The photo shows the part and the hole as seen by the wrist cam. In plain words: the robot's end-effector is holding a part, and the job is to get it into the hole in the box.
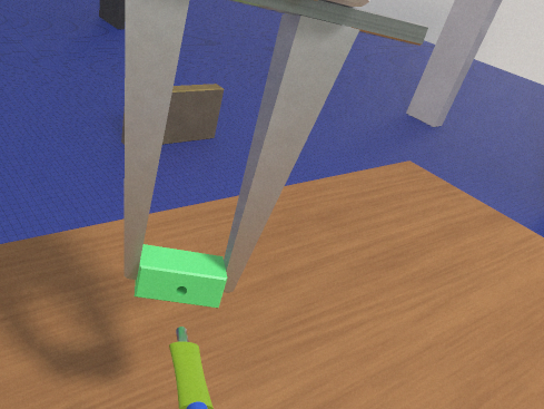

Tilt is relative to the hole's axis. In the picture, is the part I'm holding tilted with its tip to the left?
Yes
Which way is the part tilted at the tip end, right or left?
Left
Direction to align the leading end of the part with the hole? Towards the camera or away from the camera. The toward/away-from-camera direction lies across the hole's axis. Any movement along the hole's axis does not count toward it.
Towards
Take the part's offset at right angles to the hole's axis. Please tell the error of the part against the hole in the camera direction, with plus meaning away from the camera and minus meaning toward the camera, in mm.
+6 mm
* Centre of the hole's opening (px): (181, 290)
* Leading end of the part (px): (181, 330)
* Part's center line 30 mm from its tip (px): (193, 395)
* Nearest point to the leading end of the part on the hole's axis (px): (183, 316)
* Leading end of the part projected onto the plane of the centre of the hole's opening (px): (179, 303)
